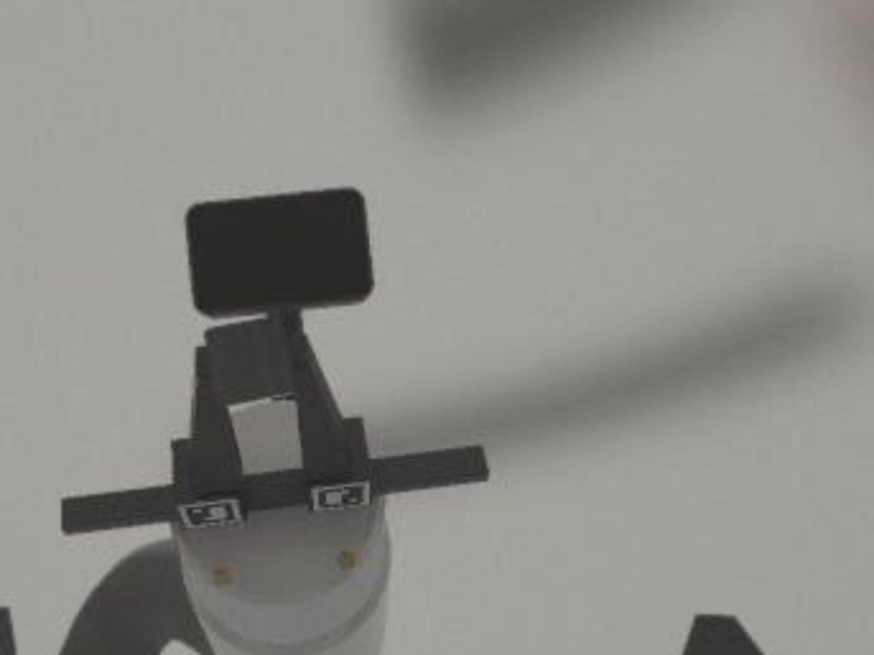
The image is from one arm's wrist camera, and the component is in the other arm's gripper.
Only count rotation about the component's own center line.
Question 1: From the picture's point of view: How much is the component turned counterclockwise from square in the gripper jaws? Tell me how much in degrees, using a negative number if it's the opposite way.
4
